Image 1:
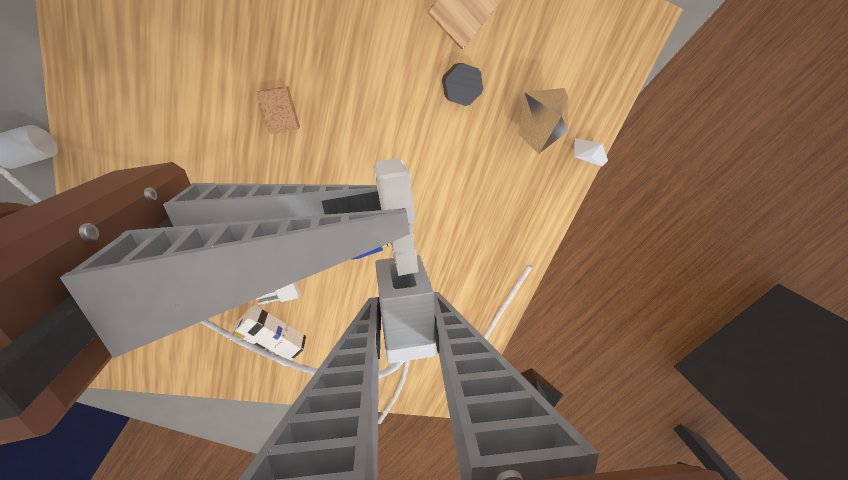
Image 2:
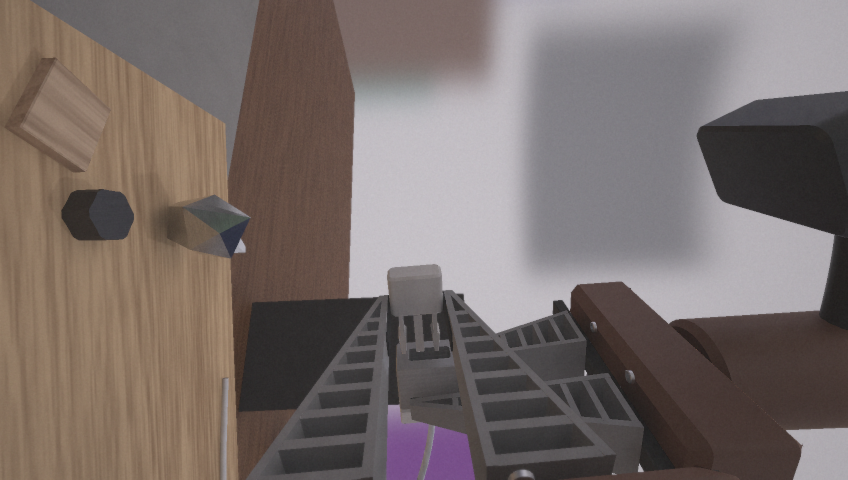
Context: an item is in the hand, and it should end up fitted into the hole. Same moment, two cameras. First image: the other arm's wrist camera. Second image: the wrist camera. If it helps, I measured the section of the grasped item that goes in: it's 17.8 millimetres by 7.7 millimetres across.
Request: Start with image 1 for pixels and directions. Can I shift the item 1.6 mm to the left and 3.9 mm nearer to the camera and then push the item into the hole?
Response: Not yet. Tilt the item's rear end 4° to the right, pivoting on its tip. Then make that move, and slide it straight in.
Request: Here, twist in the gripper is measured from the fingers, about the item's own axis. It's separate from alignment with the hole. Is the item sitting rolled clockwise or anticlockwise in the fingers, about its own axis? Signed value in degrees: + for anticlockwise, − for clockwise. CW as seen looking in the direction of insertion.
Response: 0
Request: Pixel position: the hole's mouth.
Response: [402, 274]
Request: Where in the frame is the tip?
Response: [405, 263]
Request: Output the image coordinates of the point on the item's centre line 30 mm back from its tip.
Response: [393, 189]
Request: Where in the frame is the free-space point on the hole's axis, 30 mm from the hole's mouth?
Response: [396, 199]
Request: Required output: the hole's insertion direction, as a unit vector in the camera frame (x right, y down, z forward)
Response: [0.04, 0.90, 0.44]
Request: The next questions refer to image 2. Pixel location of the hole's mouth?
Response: [429, 353]
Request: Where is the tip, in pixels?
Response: [420, 346]
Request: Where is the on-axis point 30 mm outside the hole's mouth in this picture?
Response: [425, 292]
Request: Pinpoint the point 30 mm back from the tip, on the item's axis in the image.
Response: [415, 288]
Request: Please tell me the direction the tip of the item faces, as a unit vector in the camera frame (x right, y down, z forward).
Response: [0.06, 0.91, 0.41]
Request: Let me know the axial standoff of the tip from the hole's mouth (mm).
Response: 2.5 mm
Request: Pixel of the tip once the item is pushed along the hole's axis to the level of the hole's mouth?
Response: [420, 351]
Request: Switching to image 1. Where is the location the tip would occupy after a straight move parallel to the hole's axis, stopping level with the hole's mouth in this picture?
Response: [405, 269]
